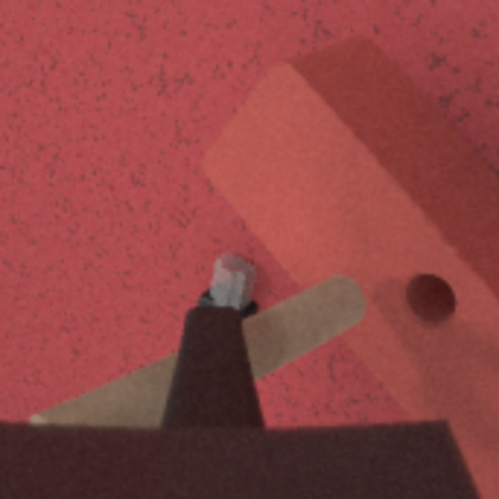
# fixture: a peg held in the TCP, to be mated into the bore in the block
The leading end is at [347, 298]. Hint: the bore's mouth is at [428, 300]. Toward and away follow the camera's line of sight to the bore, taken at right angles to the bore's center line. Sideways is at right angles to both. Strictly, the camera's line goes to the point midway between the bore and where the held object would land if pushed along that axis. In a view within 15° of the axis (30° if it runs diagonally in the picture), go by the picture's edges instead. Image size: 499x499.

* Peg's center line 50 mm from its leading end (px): [164, 393]
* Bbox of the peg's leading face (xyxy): [331, 278, 364, 317]
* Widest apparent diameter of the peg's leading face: 42 px
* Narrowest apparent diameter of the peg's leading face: 30 px
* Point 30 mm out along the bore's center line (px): [365, 371]
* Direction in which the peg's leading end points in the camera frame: [0.73, -0.19, 0.65]
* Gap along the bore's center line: 1.2 cm
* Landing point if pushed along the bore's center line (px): [373, 274]
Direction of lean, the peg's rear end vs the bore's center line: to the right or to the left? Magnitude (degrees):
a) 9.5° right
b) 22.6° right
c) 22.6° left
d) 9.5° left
d
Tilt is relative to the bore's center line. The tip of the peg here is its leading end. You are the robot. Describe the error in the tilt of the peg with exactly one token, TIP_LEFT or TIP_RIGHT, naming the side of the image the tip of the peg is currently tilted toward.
TIP_RIGHT
